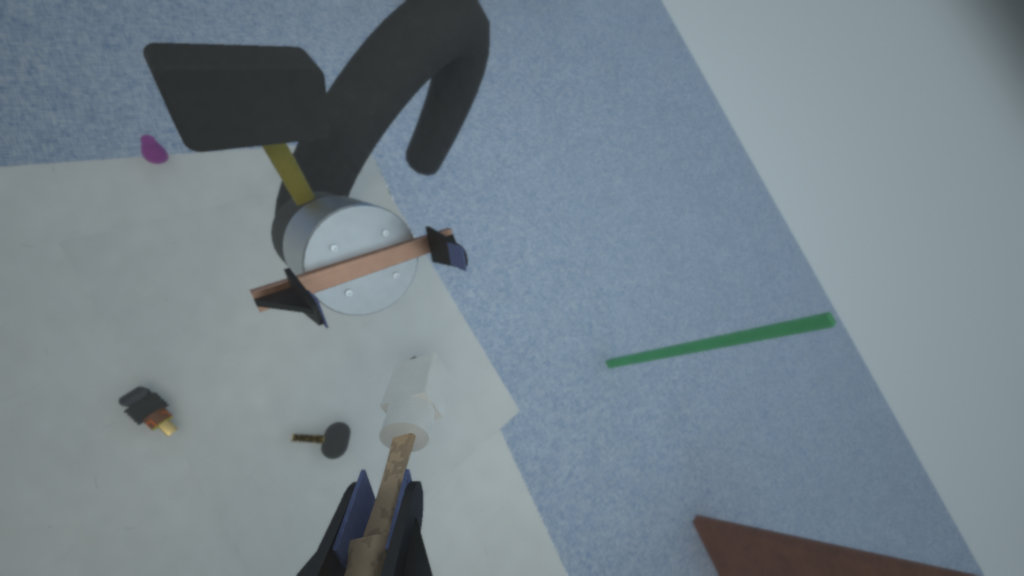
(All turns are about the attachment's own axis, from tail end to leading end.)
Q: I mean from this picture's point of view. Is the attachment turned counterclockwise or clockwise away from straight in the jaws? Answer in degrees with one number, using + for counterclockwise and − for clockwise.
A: 22
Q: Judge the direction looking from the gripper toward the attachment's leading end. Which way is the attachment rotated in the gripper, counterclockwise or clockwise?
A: counterclockwise
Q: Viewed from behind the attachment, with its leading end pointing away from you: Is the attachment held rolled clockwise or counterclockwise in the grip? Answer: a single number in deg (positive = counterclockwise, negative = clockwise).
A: 22
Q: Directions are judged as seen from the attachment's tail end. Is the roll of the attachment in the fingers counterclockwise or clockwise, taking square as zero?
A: counterclockwise
